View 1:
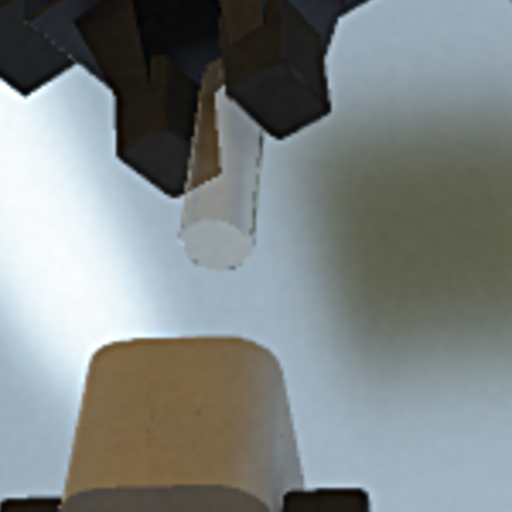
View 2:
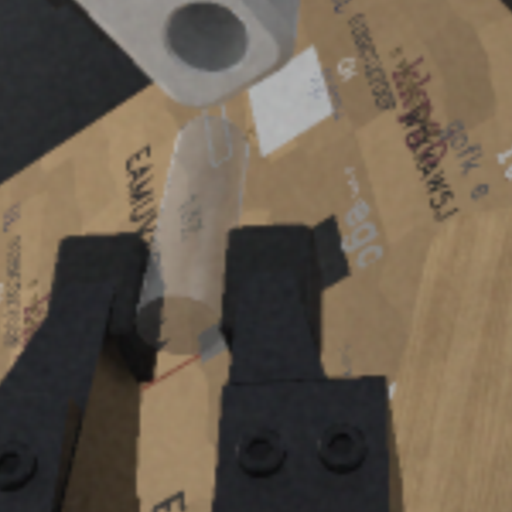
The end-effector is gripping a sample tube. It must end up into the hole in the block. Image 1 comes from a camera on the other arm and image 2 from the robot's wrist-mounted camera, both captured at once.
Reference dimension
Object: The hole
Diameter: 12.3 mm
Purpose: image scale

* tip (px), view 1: (216, 245)
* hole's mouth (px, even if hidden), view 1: (205, 386)
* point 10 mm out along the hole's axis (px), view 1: (211, 329)
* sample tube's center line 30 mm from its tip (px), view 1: (232, 109)
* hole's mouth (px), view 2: (207, 39)
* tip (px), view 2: (213, 142)
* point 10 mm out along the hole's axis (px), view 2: (199, 76)
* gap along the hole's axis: 21 mm
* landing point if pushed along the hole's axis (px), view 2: (229, 59)
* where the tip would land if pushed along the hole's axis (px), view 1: (202, 362)
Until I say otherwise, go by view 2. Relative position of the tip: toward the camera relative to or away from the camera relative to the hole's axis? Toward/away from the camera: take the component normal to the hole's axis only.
away
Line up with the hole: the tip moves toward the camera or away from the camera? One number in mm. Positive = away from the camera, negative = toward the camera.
-3
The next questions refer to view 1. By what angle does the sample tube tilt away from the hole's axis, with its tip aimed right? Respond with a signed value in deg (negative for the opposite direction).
0
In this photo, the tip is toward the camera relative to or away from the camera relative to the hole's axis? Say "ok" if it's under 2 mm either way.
toward
